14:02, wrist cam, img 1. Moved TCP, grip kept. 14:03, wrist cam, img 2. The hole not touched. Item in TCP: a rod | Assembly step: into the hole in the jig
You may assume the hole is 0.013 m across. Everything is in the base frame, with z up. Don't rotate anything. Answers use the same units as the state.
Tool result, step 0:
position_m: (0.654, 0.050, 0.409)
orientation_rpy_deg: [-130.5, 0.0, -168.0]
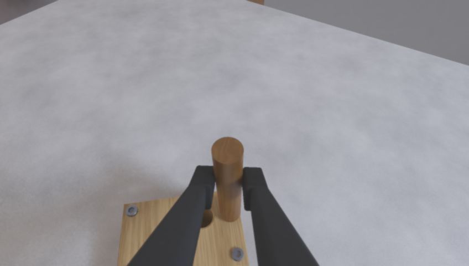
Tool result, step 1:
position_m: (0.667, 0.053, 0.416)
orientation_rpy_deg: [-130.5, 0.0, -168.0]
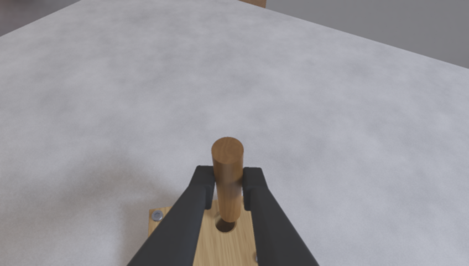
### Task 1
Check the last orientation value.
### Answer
[-130.5, 0.0, -168.0]
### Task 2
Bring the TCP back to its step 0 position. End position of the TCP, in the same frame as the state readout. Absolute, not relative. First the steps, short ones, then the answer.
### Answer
Now at (0.667, 0.053, 0.416)
Move by (-0.013, -0.003, -0.007)
x: 0.667 - 0.013 = 0.654
y: 0.053 - 0.003 = 0.050
z: 0.416 - 0.007 = 0.409
So: (0.654, 0.050, 0.409)
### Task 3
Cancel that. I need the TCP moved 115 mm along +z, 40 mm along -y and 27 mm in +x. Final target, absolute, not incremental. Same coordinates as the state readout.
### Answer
(0.694, 0.013, 0.531)
